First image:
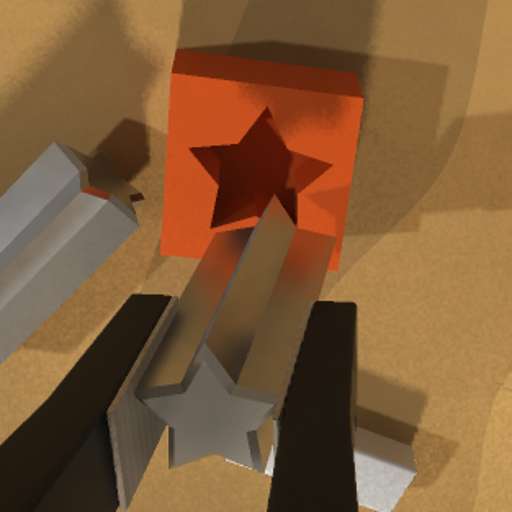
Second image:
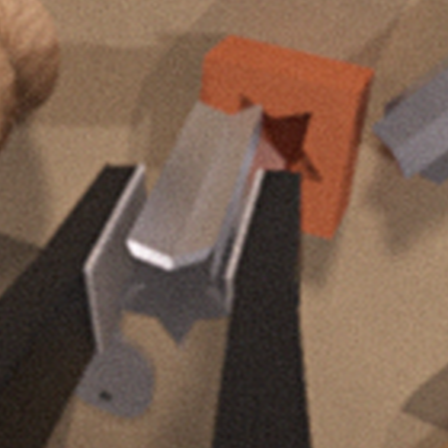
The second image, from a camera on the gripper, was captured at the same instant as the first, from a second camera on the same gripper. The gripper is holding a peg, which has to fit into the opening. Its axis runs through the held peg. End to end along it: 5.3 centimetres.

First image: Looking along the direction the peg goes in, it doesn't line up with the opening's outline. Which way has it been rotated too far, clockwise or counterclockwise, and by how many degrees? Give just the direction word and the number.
counterclockwise 9
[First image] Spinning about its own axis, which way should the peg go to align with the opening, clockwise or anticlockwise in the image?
It should go clockwise.
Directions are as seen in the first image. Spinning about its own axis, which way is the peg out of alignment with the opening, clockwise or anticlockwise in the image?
It's out anticlockwise.
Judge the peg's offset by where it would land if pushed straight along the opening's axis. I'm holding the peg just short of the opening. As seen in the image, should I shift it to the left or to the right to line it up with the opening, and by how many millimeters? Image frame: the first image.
To the left, 3 mm
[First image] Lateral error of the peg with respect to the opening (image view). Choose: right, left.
Right
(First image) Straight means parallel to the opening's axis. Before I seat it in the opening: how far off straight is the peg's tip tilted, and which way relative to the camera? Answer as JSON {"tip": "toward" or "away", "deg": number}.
{"tip": "away", "deg": 2}
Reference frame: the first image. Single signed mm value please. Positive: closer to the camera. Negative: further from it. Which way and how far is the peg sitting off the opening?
-8
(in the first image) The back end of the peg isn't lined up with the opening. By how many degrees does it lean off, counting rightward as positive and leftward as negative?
-11°
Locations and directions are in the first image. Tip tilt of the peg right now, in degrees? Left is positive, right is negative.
-11°
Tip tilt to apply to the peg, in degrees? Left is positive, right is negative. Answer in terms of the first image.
+11°
